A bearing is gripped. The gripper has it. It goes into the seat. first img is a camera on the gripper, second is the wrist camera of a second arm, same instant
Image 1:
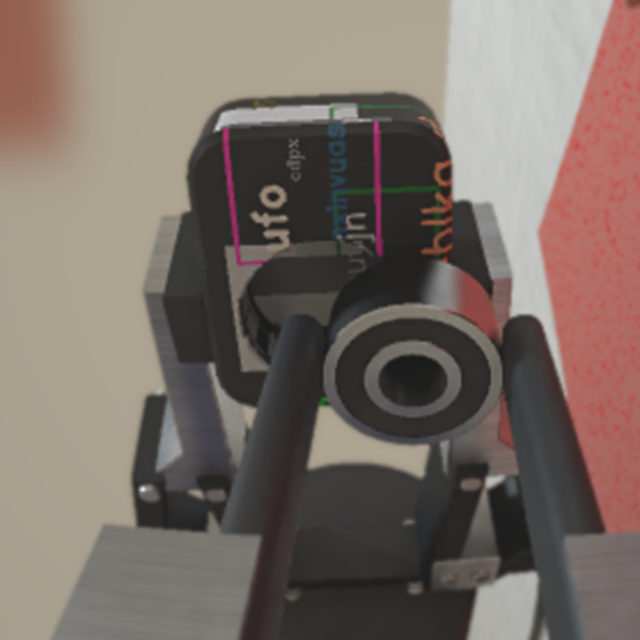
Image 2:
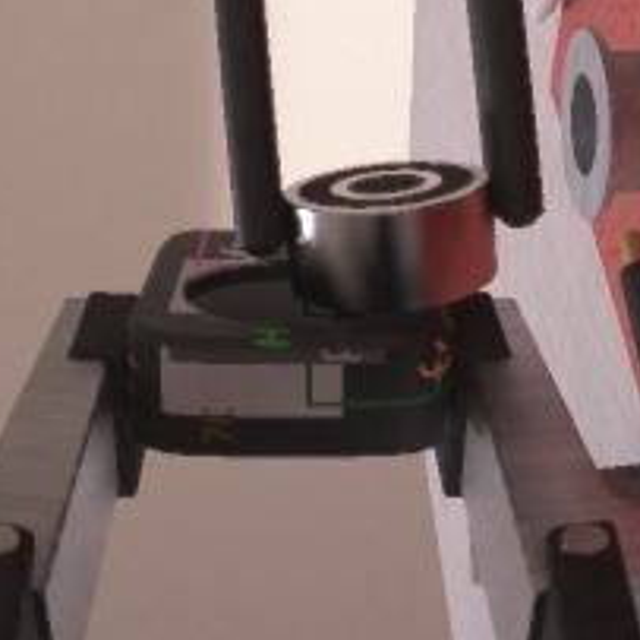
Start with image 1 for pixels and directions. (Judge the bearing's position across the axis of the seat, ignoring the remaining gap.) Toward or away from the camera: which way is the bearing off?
Away from the camera
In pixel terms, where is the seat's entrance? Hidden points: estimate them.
(326, 318)
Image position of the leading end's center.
(412, 330)
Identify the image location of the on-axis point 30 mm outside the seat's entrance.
(326, 443)
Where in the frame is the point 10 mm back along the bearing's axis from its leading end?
(412, 368)
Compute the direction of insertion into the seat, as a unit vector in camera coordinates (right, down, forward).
[-0.09, -0.44, 0.90]
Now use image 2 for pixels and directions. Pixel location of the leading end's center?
(394, 276)
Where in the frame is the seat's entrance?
(289, 289)
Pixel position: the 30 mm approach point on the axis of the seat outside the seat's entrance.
(289, 72)
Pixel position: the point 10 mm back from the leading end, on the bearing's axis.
(388, 206)
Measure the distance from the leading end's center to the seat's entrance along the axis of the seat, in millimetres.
2.1 mm
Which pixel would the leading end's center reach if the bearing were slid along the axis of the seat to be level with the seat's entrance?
(394, 291)
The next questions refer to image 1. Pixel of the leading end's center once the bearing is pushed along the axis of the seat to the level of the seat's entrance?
(411, 322)
